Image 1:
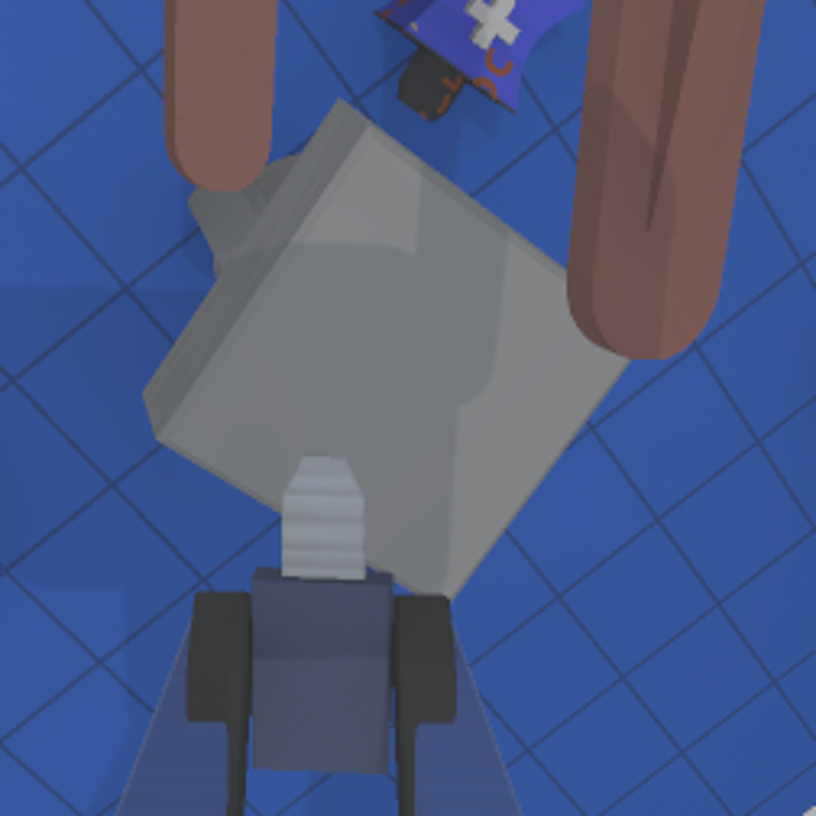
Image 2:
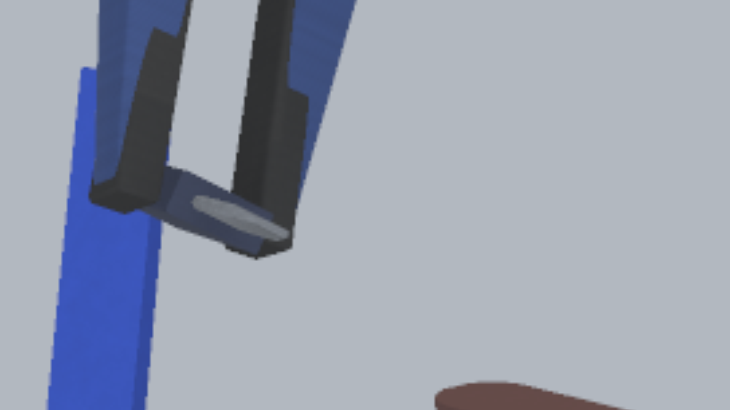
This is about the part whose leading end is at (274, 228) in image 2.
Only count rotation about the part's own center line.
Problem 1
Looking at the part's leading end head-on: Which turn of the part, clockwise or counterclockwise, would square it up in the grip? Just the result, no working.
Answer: Counterclockwise
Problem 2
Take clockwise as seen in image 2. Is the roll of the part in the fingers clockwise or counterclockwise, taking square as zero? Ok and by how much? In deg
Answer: 5 degrees clockwise
